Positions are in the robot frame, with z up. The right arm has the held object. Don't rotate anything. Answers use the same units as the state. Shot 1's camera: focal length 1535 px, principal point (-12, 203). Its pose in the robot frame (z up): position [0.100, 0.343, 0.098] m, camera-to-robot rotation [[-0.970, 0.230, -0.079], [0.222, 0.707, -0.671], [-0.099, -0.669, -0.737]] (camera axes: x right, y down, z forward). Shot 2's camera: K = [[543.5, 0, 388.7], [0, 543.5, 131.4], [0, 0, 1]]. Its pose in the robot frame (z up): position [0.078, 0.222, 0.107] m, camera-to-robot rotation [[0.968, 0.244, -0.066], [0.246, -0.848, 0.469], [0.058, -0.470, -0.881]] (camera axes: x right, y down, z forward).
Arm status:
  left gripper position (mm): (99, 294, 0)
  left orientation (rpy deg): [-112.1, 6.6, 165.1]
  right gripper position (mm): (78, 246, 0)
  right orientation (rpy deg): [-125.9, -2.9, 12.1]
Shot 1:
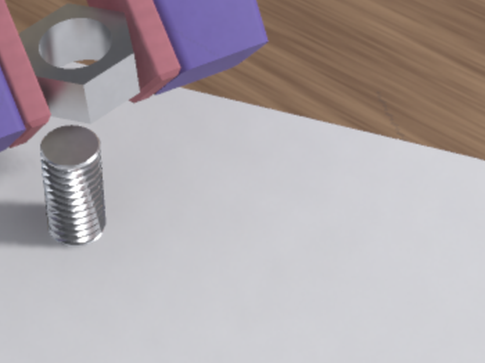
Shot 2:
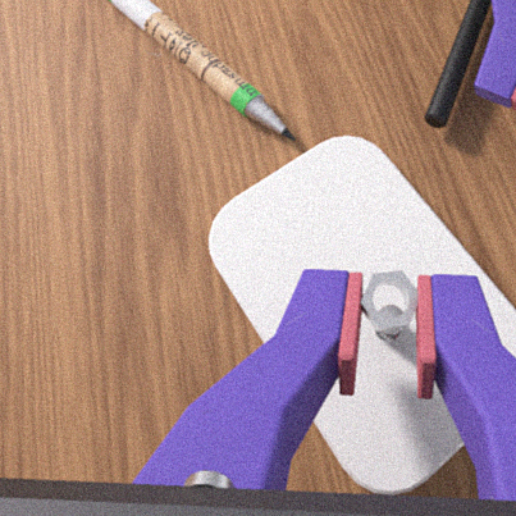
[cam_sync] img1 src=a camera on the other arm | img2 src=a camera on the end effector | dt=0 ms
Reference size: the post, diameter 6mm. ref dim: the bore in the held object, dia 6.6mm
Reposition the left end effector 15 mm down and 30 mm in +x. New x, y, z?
(129, 294, -15)
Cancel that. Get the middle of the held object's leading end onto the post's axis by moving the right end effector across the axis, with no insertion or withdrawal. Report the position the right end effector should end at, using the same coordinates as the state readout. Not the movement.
(79, 245, 0)
